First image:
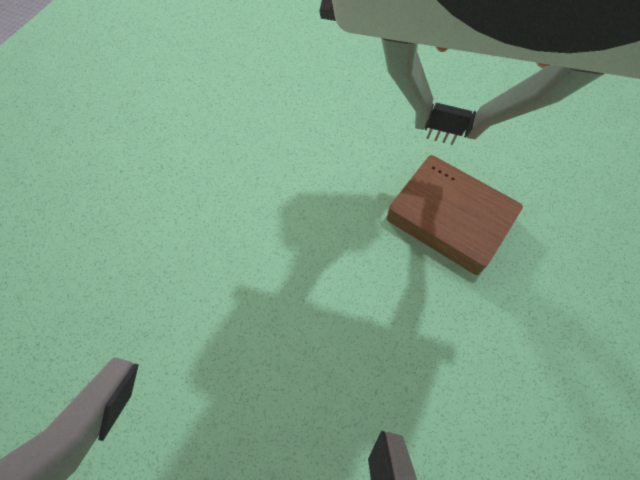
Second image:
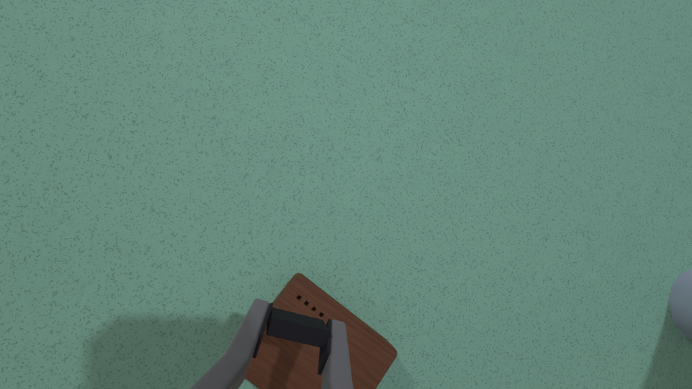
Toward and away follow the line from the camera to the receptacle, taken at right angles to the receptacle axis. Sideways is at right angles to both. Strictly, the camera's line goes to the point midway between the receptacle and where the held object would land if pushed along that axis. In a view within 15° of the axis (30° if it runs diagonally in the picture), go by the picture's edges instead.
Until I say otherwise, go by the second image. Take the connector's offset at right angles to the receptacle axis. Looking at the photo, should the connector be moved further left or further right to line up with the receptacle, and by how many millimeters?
Further right, 10 mm

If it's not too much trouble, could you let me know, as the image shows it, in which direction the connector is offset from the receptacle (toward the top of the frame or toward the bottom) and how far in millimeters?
Toward the top of the frame, 4 mm

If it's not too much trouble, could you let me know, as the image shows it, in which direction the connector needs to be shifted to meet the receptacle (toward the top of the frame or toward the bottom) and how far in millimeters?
Toward the bottom of the frame, 4 mm

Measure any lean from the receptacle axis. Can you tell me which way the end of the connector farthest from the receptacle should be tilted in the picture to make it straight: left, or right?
Left

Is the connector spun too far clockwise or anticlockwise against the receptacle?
anticlockwise

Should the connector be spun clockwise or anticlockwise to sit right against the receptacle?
clockwise

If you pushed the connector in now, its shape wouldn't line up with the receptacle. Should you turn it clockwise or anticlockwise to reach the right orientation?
Turn it clockwise.
